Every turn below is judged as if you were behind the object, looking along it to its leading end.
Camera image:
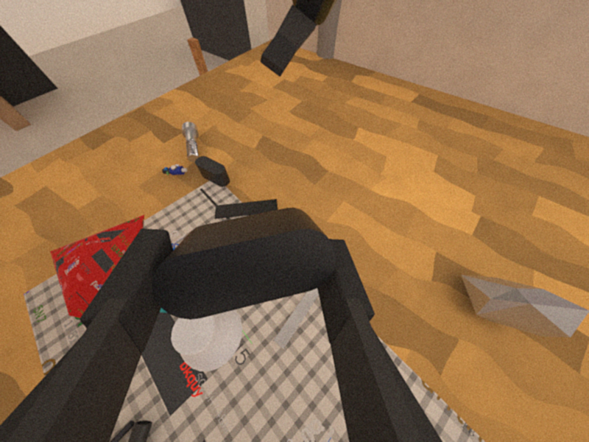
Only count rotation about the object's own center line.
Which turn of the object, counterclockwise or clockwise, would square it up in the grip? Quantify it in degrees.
17 deg clockwise
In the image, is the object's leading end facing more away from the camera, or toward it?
away
